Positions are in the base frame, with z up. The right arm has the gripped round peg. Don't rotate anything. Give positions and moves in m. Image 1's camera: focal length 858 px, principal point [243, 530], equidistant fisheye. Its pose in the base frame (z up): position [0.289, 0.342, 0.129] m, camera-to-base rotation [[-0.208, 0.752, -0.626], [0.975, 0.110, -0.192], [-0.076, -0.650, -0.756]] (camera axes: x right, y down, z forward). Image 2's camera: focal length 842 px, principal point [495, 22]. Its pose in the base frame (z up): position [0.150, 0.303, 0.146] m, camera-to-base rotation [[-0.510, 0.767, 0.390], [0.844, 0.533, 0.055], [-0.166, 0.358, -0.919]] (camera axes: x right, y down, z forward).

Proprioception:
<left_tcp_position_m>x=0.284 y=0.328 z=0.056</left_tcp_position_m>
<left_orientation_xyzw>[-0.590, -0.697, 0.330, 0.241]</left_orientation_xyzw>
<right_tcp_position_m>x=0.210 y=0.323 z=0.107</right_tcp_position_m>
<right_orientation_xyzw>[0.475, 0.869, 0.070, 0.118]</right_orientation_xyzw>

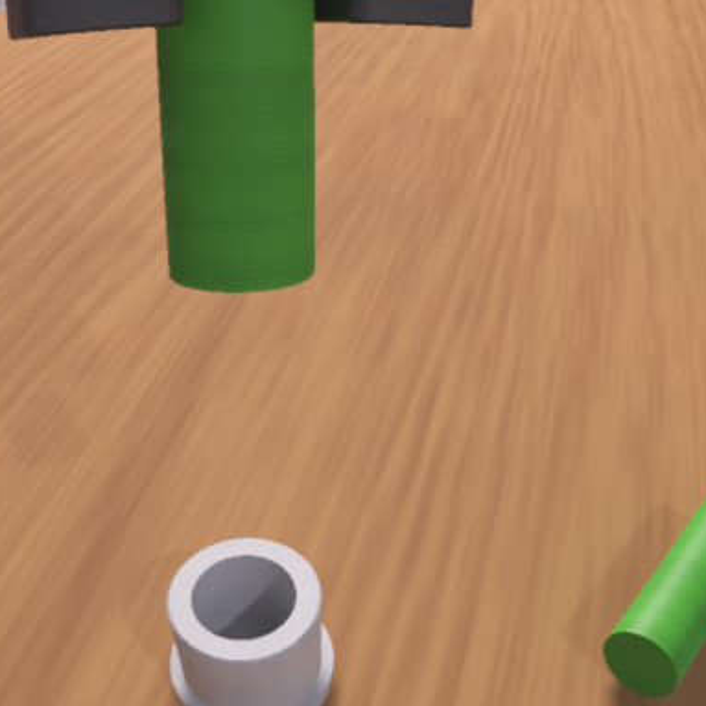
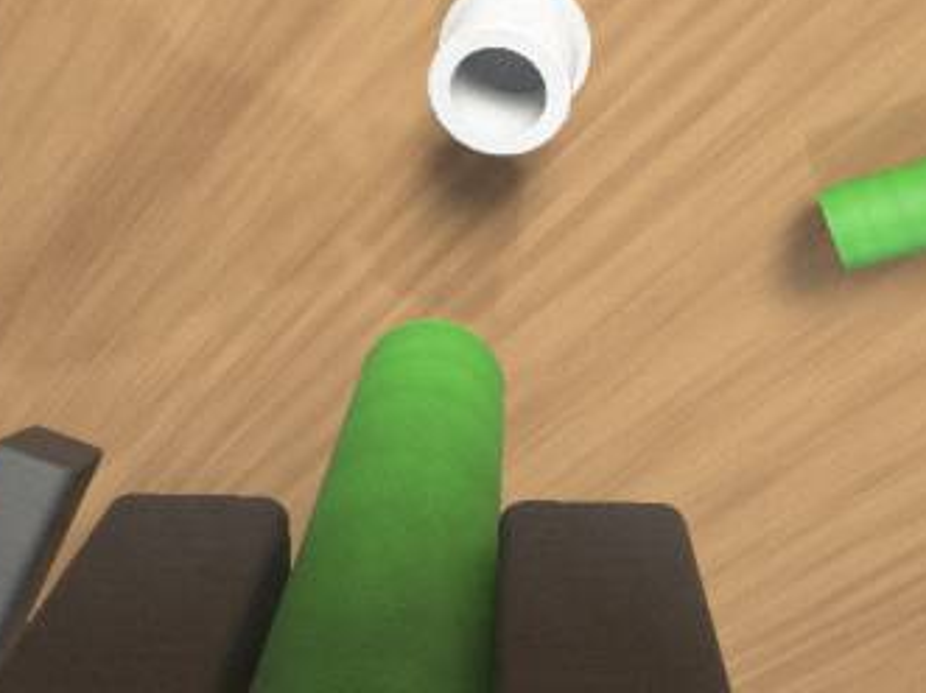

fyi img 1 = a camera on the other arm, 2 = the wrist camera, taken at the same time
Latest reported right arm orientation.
[0.475, 0.869, 0.070, 0.118]
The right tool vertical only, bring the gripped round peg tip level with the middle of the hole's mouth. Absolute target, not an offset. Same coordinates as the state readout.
x=0.210 y=0.323 z=0.047
